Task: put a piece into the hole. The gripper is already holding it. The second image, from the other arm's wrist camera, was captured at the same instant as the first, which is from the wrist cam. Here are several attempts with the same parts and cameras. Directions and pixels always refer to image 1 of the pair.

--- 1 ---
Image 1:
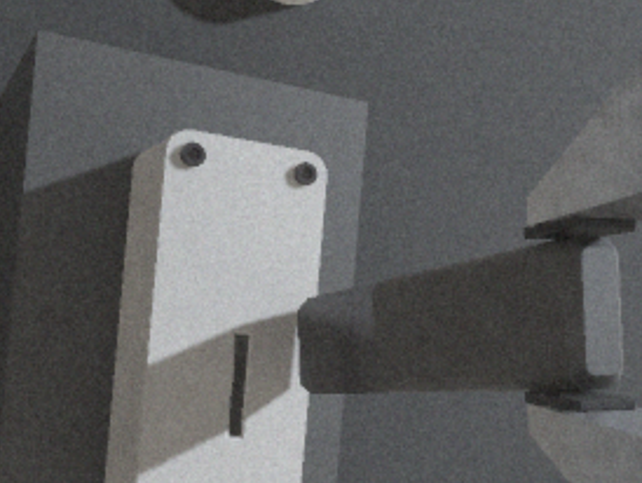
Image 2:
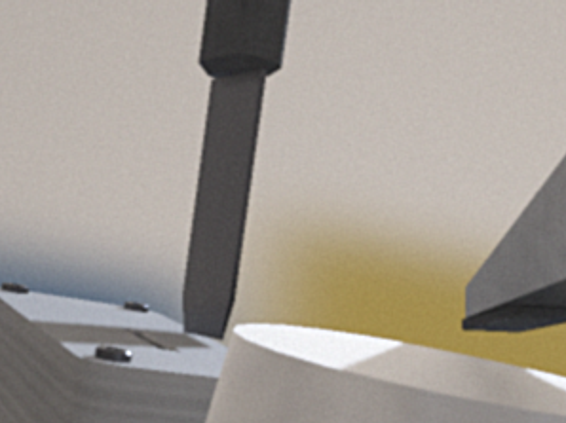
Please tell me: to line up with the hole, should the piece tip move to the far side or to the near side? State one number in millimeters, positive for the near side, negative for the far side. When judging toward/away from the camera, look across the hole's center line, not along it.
12.0
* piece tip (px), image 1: x=299, y=347

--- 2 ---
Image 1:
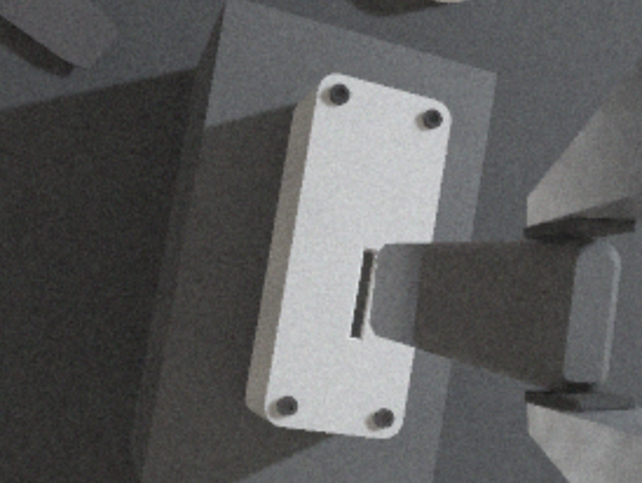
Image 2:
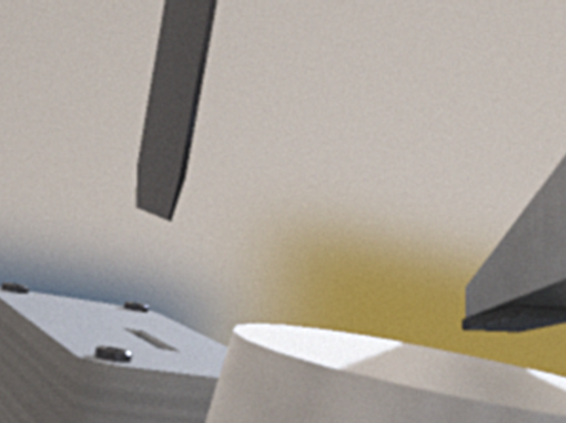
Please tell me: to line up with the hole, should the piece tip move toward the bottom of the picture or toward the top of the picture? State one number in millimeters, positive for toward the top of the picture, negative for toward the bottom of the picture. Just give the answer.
-0.9
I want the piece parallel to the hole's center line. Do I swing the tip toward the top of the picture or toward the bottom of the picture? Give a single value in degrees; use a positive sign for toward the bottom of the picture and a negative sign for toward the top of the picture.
3.4
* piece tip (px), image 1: x=374, y=288

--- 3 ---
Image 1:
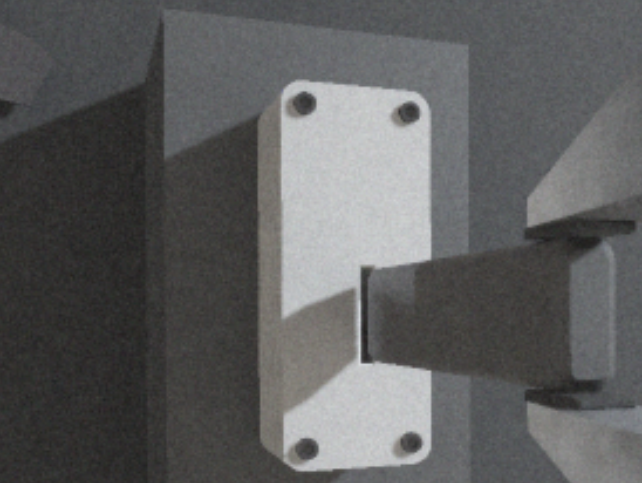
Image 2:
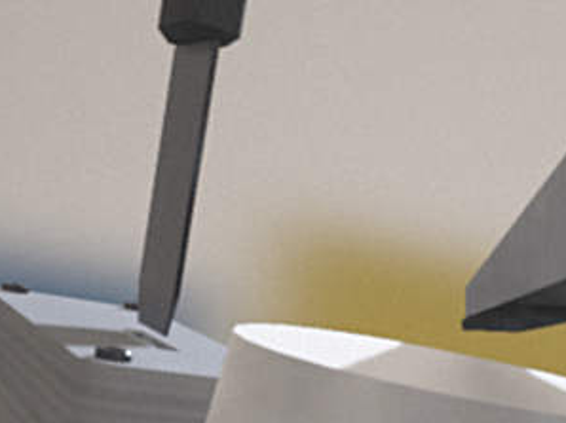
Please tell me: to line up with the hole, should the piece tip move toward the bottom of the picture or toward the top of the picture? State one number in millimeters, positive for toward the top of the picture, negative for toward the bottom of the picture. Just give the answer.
0.0
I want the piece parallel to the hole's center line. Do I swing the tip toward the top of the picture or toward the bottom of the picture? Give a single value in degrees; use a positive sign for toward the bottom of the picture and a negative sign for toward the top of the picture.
0.0
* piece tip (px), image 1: x=368, y=315

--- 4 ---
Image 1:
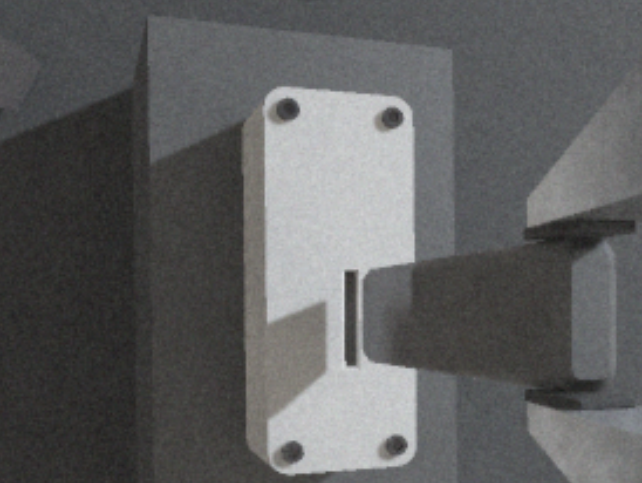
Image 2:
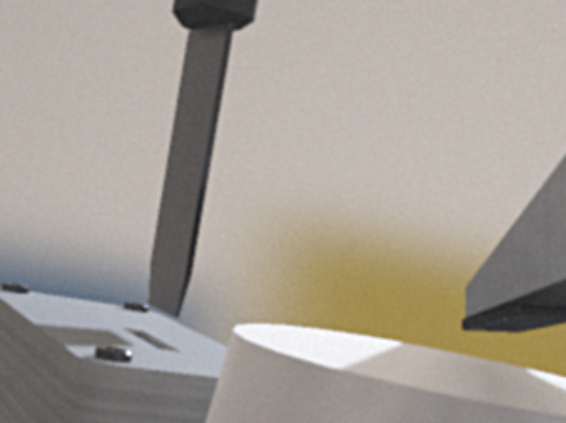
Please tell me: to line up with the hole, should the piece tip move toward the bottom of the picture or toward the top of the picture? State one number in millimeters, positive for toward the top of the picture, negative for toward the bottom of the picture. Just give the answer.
-0.9
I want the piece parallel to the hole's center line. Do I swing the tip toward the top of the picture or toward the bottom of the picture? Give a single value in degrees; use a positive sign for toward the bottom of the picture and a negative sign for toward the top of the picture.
0.0
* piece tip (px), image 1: x=363, y=315
